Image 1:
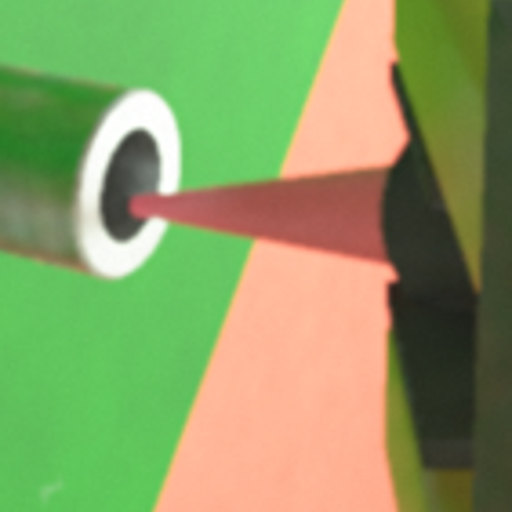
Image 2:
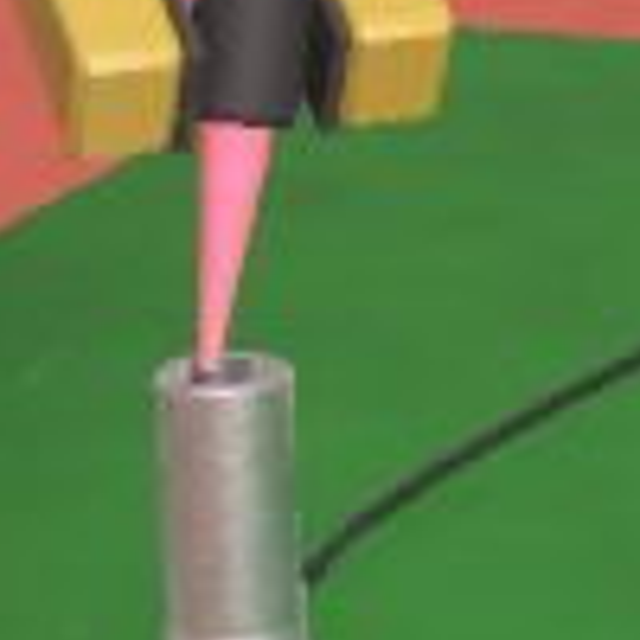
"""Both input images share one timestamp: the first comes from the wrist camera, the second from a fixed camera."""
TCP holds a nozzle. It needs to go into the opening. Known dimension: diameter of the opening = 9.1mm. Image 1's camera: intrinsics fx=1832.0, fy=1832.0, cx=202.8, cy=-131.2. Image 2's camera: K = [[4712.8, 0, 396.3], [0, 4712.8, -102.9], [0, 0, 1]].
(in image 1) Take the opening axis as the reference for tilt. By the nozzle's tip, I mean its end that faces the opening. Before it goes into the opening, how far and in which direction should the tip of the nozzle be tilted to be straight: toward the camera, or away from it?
12° toward the camera
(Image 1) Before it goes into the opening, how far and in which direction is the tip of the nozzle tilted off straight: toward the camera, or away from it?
12° away from the camera
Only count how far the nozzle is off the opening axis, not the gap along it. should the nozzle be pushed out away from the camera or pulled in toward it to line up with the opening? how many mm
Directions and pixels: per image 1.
pulled in toward the camera, 1 mm
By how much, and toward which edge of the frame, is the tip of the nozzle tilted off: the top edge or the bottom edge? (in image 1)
8° toward the bottom edge
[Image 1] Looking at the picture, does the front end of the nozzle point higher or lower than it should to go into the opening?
lower
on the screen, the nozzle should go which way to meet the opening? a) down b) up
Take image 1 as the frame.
b
